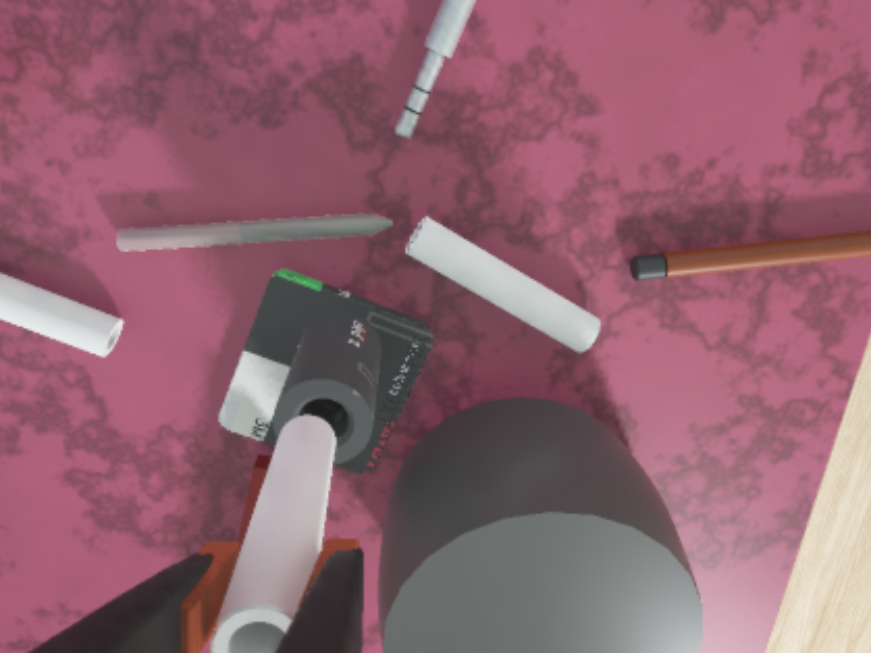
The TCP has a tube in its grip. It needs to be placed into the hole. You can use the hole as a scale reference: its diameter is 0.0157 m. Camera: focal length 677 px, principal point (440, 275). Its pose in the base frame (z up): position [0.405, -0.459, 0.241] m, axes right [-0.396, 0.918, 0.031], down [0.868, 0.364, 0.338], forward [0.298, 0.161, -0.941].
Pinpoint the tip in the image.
(307, 441)

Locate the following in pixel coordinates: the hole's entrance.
(323, 423)

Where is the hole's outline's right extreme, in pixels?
(347, 429)

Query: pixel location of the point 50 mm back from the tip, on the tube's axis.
(281, 549)

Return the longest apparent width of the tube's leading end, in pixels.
57 px

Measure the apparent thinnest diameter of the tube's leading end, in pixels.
52 px

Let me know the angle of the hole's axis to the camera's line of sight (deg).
33°

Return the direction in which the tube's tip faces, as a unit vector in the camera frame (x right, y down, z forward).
[-0.09, -0.19, 0.98]

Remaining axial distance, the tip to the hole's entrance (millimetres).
25.3 mm

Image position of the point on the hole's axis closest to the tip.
(310, 473)

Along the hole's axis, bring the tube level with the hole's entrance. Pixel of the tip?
(320, 394)

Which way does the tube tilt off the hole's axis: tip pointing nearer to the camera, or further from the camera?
Further

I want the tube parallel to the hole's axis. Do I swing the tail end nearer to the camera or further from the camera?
Further

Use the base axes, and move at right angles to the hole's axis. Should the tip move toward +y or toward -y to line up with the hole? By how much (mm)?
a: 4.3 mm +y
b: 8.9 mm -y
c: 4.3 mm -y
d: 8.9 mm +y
a

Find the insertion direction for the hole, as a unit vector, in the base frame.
[0.00, 0.00, -1.00]

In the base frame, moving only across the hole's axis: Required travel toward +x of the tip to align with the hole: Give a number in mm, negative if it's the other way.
9.3

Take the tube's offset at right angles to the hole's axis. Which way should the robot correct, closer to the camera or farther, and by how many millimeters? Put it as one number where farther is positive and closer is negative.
+9.7 mm

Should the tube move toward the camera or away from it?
away

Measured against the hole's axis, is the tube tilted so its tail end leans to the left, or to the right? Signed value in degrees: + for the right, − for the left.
1

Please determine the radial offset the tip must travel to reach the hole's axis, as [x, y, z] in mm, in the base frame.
[9.3, 4.3, 0.0]
